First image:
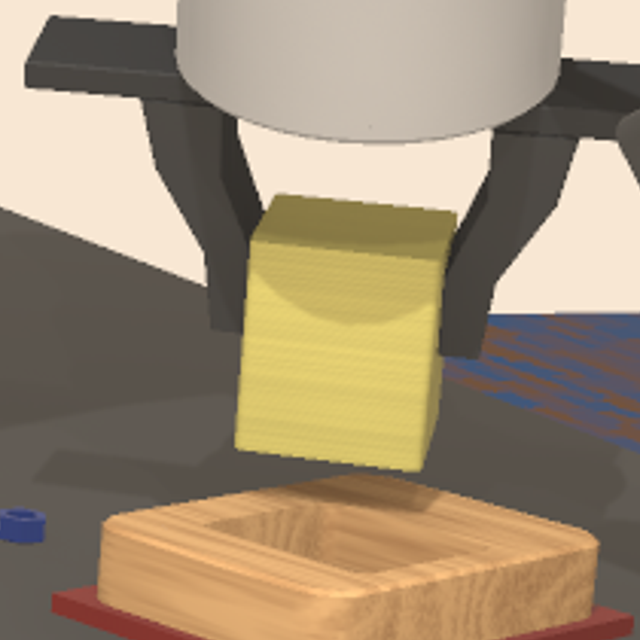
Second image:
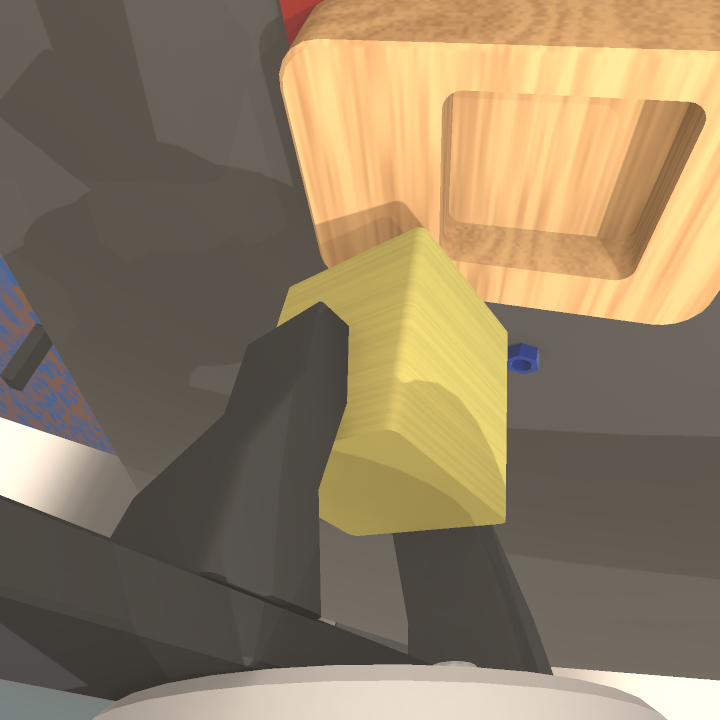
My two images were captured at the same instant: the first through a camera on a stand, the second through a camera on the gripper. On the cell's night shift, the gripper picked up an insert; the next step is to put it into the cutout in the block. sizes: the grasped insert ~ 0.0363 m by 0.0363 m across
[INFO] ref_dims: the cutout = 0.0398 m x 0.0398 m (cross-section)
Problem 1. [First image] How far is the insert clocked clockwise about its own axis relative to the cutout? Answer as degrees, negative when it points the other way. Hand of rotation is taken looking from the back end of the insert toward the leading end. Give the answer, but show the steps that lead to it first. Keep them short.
Across its leading end, its midline runs from (246, 419) to (430, 442)
Matched to the cutout, that would run from (267, 406) to (410, 456)
So it's rolled about 33° counterclockwise
=> -33
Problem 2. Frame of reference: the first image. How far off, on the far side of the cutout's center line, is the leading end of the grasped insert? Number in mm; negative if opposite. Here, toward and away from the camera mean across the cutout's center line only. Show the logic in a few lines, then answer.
The first image: leading end at (337, 430), cutout at (346, 536)
The second image: leading end at (398, 312), cutout at (547, 197)
Let g be the gap along the axis, d the offset away from the first image's camera, and s the offset to the right in the first image
s ≈ -3.6 mm
In the first image it looks 20.9 mm out along the axis: 0.97 g + 0.24 d = 20.9
In the second image it looks -28.5 mm across the axis (right is positive): -0.84 d - 0.55 s = -28.5
Solving: g = 12.6 mm, d = 36.3 mm
=> 36.3
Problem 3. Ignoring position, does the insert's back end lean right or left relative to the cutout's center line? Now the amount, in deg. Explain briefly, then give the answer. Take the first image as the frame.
Leading end at (337, 430)
30 mm back along its center line: (350, 288)
If it were straight, that would be at (352, 284)
The difference has a component of 1.3 px left
At about 5.17 px/mm, that's 1.3 / 5.17 = 0.3 mm
Its back end leans asin(0.3 / 30) = 1° that way, so its leading end points right
=> Left, 1°
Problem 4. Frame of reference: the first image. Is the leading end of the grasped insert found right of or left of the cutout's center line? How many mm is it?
Left, 3.6 mm
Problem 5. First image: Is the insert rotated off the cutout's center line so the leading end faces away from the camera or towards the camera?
Away
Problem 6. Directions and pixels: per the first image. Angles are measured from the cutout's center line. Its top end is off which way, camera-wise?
Toward the camera.
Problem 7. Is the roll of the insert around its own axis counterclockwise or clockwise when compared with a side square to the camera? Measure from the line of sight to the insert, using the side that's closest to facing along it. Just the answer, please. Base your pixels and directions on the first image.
Clockwise
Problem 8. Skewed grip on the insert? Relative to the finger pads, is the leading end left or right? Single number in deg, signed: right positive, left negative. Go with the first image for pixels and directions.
0
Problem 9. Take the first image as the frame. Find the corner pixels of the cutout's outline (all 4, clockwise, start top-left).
(196, 524), (330, 500), (496, 548), (363, 575)
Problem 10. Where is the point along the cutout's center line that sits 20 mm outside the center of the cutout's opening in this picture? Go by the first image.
(356, 434)
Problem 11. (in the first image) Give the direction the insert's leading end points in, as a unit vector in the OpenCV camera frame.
[-0.01, 0.95, 0.31]
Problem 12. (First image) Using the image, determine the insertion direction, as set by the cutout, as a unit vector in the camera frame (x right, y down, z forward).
[-0.05, 0.98, 0.19]
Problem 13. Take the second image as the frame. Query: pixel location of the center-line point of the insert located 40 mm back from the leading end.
(370, 478)
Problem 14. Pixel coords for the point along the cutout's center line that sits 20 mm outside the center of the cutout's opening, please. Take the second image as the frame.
(536, 279)
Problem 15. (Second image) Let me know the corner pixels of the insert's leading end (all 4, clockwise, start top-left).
(285, 289), (422, 224), (510, 335), (380, 374)
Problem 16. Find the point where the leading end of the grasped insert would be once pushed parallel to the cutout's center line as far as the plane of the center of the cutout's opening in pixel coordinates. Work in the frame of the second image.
(410, 270)
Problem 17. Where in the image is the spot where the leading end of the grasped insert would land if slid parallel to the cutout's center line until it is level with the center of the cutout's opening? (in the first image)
(331, 490)
